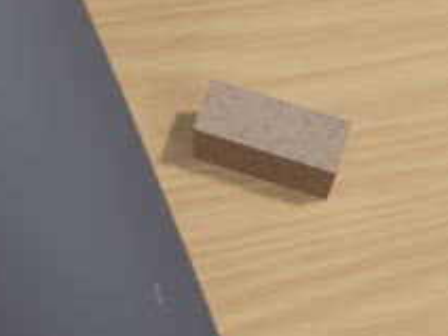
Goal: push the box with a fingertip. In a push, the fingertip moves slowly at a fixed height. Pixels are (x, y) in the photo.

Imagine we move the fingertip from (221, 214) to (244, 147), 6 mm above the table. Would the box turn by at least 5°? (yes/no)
yes
